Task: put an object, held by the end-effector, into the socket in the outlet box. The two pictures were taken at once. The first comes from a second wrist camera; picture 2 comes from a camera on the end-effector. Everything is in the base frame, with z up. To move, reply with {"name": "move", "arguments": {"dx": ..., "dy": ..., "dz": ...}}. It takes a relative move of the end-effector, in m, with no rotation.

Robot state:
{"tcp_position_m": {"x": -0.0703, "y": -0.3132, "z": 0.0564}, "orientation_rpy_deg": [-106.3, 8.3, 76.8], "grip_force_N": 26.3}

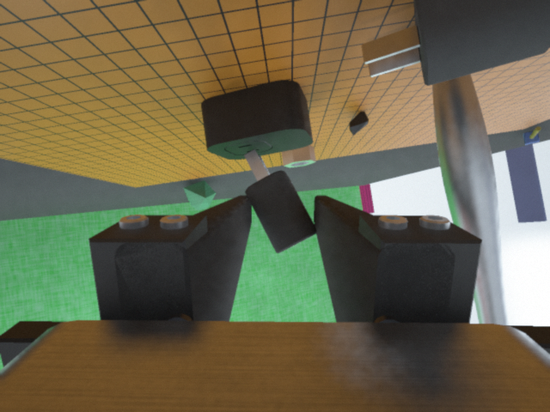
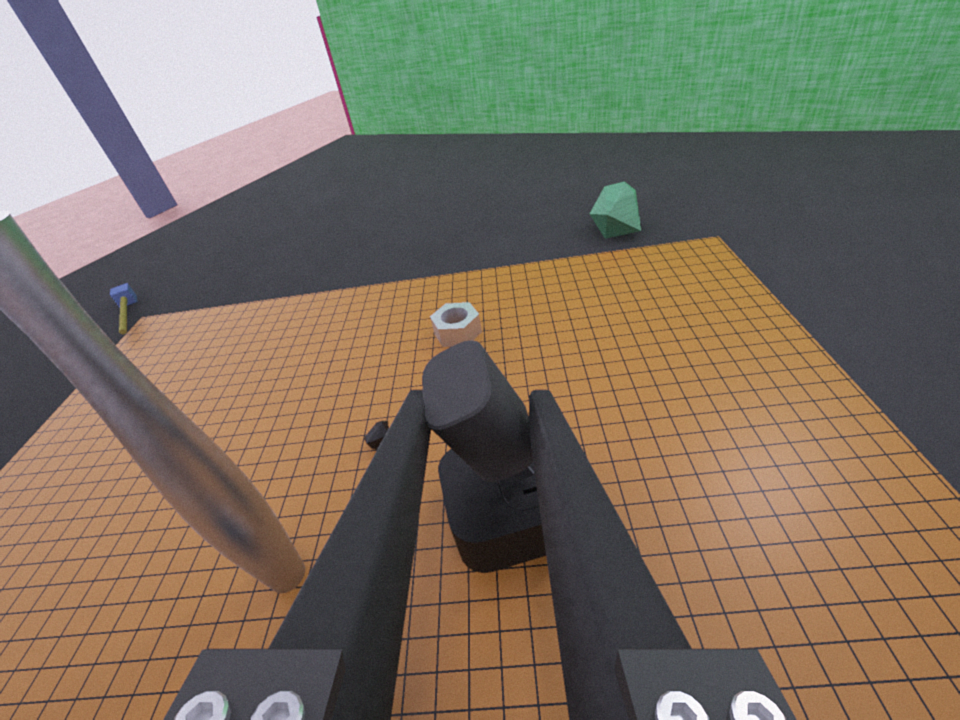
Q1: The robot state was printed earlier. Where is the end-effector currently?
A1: {"x": -0.0703, "y": -0.3132, "z": 0.0564}
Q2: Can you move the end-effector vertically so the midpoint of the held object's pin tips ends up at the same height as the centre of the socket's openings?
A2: {"name": "move", "arguments": {"dx": 0.0000, "dy": 0.0000, "dz": -0.0026}}
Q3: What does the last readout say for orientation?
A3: [-106.3, 8.3, 76.8]
